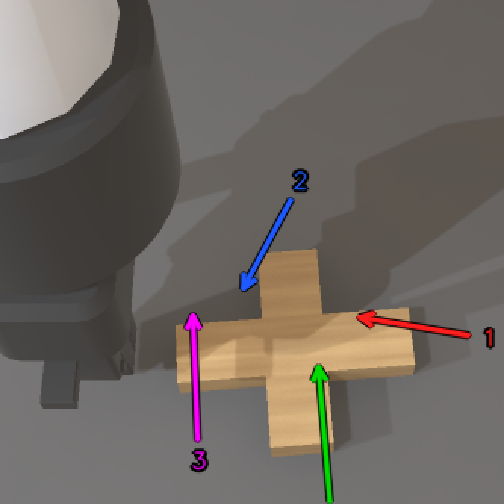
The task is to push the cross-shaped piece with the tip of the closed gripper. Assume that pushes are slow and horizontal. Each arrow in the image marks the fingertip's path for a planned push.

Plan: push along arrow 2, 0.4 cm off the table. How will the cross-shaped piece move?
It slides, and turns counterclockwise by about 20° (seen from above).
